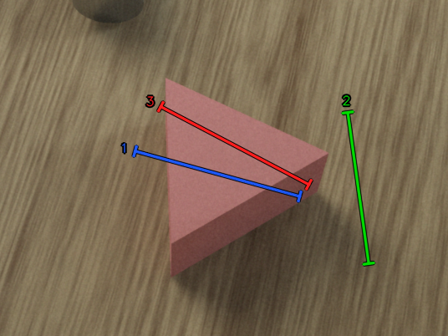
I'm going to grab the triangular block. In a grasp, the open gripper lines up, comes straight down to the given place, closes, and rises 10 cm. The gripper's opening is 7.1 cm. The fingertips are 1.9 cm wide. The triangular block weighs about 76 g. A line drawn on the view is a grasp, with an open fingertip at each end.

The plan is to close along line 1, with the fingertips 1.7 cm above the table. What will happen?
A finger hits the triangular block on the way in.
